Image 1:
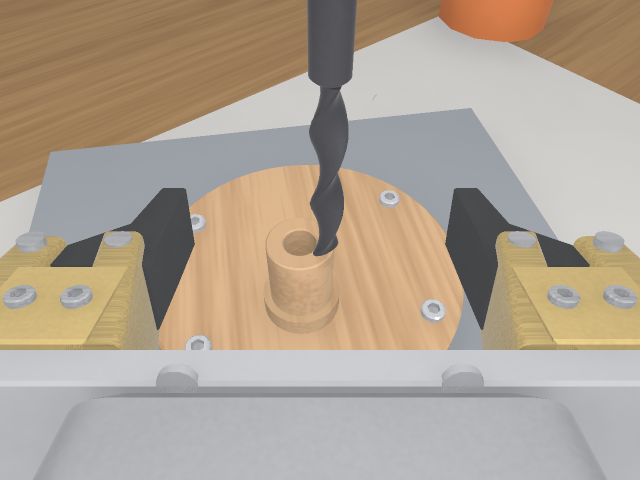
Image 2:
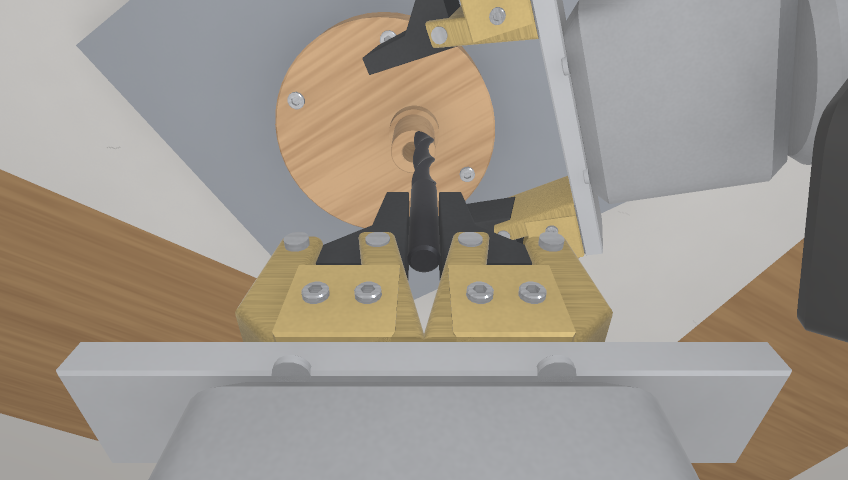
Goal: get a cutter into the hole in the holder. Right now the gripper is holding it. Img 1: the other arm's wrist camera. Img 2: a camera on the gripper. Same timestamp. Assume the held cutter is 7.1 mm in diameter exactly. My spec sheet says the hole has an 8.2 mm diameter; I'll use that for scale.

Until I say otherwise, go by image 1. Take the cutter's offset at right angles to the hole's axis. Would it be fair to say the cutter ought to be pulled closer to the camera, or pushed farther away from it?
pushed
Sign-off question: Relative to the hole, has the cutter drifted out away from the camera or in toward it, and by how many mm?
In toward the camera, 6.7 mm
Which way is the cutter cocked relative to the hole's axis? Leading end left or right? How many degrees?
0°
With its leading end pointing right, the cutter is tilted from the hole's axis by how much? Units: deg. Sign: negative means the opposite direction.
0
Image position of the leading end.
(325, 247)
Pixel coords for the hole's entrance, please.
(299, 241)
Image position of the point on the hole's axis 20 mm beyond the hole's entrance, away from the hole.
(297, 180)
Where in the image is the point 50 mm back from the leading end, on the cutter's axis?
(331, 33)
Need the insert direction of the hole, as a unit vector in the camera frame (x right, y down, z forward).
[-0.01, 0.65, 0.76]
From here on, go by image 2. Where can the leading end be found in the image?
(423, 137)
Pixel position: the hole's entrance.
(413, 152)
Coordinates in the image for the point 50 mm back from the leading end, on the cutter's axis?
(423, 201)
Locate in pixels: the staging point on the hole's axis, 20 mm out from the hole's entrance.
(411, 174)
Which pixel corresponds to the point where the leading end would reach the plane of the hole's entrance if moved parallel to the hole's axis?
(423, 132)
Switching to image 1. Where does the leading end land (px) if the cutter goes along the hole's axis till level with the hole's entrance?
(325, 263)
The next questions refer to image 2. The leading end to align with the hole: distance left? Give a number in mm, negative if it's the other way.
3.8
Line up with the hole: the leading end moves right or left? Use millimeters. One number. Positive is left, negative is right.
3.8
